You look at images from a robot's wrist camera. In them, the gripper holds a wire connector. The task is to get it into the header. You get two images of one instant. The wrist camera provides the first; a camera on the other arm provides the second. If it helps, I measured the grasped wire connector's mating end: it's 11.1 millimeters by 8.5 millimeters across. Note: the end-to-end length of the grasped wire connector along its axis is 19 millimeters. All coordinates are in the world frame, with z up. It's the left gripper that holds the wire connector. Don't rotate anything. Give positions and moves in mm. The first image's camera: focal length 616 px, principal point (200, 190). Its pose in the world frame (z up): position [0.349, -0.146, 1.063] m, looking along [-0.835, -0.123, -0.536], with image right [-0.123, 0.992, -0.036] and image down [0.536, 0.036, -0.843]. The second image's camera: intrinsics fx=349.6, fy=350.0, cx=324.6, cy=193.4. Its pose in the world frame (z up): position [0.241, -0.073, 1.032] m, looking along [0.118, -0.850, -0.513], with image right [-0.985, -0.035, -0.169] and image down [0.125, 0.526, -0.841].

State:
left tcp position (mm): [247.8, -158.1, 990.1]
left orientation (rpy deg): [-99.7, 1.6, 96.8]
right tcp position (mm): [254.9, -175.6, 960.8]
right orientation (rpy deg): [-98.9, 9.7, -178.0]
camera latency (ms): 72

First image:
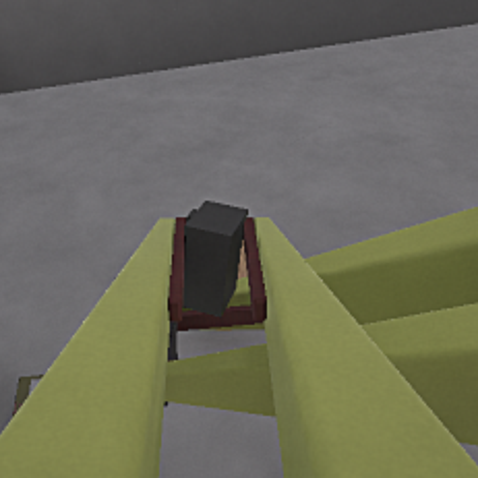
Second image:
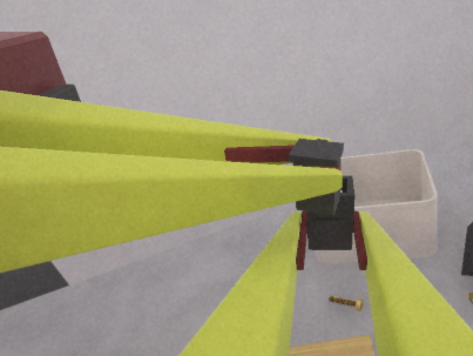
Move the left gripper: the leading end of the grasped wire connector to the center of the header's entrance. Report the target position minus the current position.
[-2.7, -15.1, -2.9]
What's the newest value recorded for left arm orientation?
[-99.7, 1.6, 96.8]
